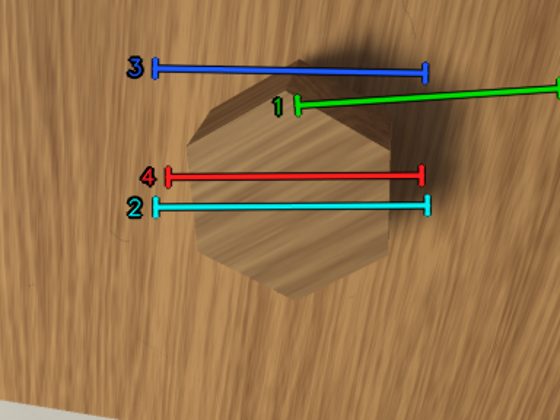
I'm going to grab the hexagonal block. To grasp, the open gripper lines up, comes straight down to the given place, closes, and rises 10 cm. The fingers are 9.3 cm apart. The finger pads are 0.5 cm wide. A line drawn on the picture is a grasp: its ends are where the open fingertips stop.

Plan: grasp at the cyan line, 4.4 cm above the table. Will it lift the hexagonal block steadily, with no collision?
No
